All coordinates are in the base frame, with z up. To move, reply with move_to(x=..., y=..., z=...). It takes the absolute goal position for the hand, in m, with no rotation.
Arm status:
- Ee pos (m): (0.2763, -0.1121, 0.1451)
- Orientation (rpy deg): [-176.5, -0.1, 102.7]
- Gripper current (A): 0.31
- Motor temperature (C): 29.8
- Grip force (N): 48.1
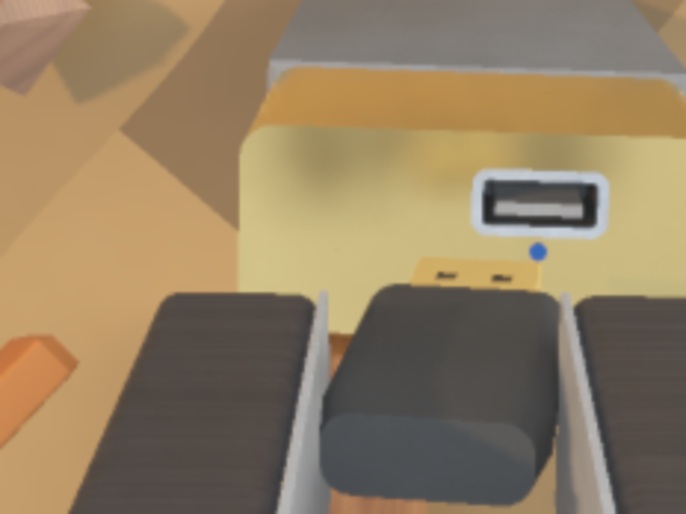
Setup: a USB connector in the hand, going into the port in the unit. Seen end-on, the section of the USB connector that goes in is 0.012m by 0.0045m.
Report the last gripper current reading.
0.31 A
